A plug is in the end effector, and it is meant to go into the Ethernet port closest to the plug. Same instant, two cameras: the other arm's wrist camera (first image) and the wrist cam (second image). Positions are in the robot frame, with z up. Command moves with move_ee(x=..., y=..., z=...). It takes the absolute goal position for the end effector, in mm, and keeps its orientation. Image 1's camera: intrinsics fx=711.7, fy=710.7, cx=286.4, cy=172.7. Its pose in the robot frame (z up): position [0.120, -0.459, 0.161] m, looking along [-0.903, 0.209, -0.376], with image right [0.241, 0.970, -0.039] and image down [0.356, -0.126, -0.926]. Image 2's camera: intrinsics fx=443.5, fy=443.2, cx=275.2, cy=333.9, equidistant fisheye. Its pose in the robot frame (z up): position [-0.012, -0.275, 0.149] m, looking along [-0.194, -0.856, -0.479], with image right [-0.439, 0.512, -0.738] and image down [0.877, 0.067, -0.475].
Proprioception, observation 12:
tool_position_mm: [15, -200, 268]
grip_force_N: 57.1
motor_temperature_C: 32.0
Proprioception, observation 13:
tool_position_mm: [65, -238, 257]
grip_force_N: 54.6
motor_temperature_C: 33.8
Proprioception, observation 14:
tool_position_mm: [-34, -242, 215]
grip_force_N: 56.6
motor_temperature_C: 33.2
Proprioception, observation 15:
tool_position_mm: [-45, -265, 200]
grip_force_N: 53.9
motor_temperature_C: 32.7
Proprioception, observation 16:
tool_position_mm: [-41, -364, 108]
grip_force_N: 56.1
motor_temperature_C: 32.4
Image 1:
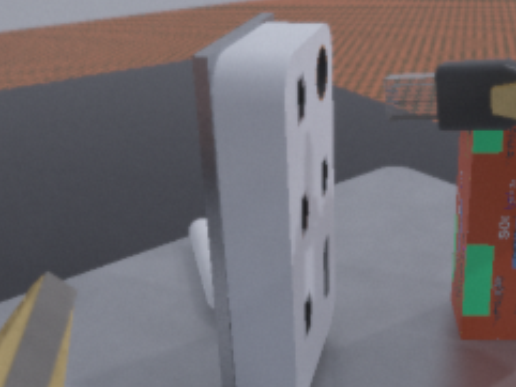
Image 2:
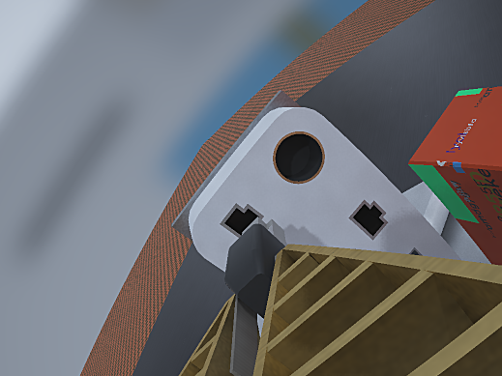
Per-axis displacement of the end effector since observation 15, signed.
[4, -99, -92]
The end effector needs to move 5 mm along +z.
move_ee(x=-41, y=-364, z=113)
